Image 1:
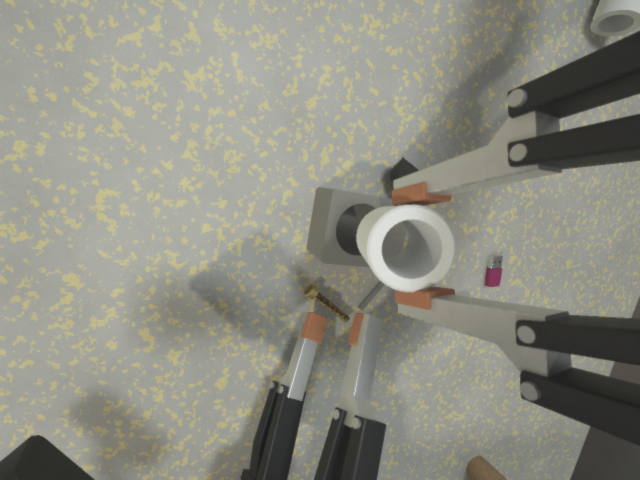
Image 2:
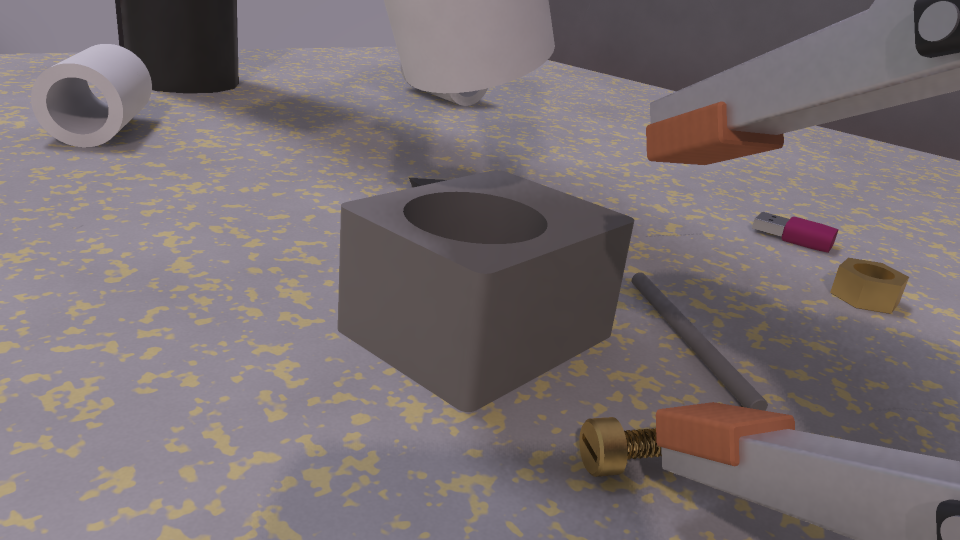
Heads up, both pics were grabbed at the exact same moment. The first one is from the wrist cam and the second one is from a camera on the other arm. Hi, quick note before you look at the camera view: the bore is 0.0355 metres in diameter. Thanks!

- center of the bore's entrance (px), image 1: [360, 230]
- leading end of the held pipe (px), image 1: [387, 237]
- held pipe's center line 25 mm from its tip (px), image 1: [396, 241]
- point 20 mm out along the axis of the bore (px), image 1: [374, 235]
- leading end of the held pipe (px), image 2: [478, 57]
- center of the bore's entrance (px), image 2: [475, 215]
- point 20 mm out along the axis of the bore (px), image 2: [484, 135]
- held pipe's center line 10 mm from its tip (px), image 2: [469, 13]
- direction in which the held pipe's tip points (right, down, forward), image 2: [0.19, 0.77, 0.60]
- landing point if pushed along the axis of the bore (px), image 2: [462, 214]
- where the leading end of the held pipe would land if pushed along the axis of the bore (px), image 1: [358, 226]

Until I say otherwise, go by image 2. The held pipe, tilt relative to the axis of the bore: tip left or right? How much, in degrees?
right, 17 degrees

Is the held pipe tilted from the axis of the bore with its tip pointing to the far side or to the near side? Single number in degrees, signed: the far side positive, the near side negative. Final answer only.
+14

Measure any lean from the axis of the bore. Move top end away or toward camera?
away

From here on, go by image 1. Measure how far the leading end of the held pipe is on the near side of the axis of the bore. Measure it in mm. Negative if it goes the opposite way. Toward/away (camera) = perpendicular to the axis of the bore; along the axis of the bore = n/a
+2.7

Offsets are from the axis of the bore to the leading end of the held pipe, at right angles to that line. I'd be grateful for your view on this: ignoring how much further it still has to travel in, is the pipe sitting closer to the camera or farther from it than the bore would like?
closer

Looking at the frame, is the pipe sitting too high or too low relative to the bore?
Too high

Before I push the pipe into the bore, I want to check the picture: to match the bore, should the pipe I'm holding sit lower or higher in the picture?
lower

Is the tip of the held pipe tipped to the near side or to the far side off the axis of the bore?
far side

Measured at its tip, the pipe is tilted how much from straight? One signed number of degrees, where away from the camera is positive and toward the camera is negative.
+22°
